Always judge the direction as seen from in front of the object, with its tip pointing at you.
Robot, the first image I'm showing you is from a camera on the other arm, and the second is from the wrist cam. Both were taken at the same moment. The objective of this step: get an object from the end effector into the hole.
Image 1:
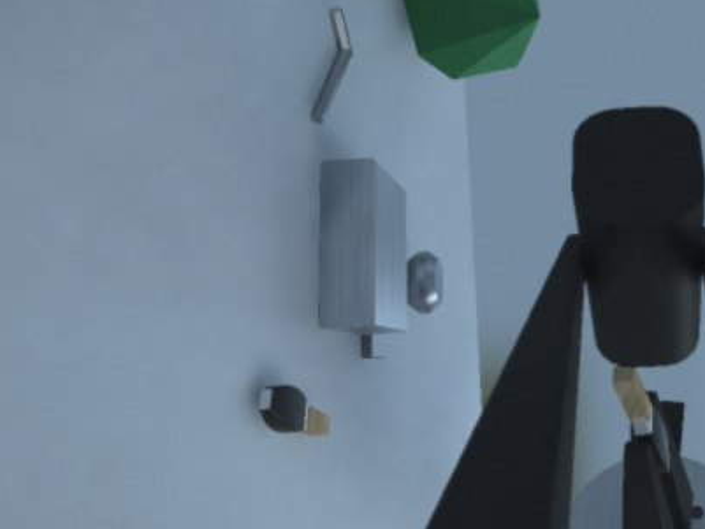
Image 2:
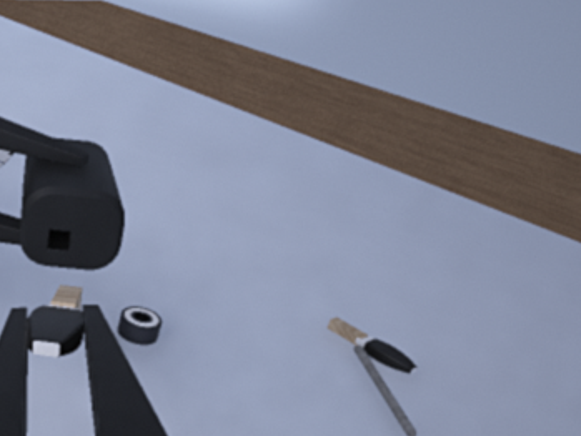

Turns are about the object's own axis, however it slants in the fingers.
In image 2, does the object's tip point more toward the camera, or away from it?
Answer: away
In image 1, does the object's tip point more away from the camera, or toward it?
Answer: toward
